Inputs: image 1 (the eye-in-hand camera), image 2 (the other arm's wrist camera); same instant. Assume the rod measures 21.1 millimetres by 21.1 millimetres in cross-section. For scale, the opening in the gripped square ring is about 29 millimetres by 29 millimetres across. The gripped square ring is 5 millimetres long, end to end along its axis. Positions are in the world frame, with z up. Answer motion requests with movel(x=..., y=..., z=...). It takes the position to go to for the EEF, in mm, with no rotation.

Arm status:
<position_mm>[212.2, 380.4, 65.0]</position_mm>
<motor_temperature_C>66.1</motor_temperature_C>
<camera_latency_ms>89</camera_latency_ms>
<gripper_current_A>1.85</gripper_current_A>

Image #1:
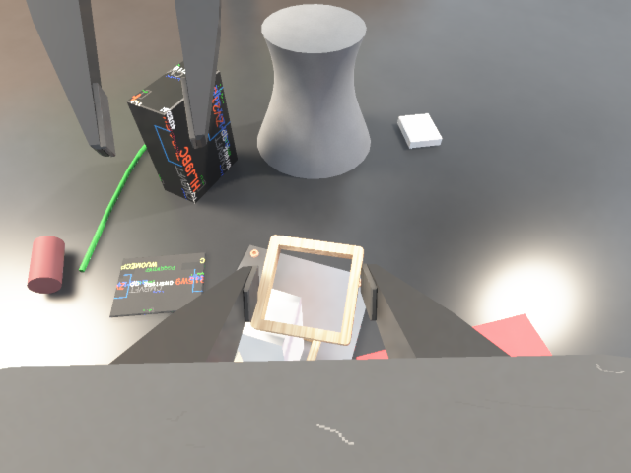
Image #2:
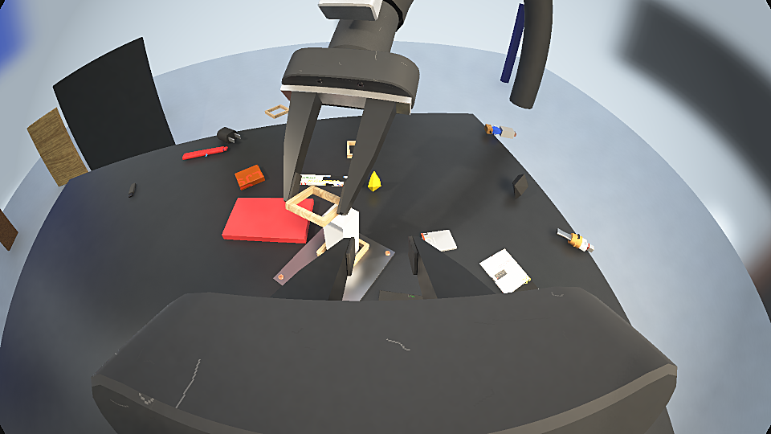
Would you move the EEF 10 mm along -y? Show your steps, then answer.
Now at [212.2, 380.4, 65.0]
Move by [0.0, -10.0, 0.0]
x: 212.2 + 0.0 = 212.2
y: 380.4 - 10.0 = 370.4
z: 65.0 + 0.0 = 65.0
=> movel(x=212.2, y=370.4, z=65.0)

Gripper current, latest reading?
1.85 A
